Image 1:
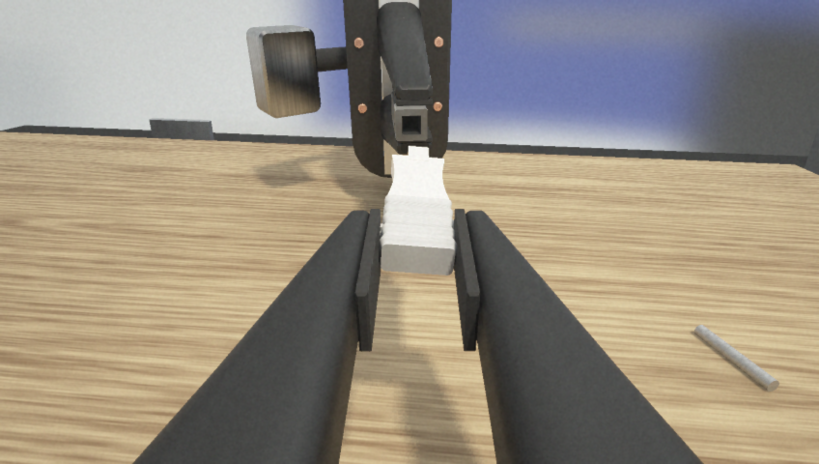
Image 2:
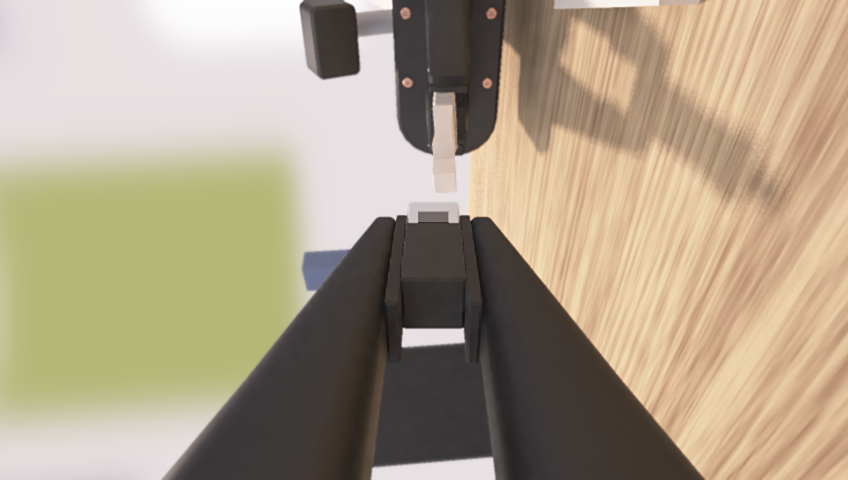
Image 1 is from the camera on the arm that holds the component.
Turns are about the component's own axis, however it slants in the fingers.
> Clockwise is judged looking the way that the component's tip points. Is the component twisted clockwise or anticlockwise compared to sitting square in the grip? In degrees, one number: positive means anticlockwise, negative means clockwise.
-5.0

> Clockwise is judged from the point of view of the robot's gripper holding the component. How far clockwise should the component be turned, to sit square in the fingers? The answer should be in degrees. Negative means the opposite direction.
-5.0
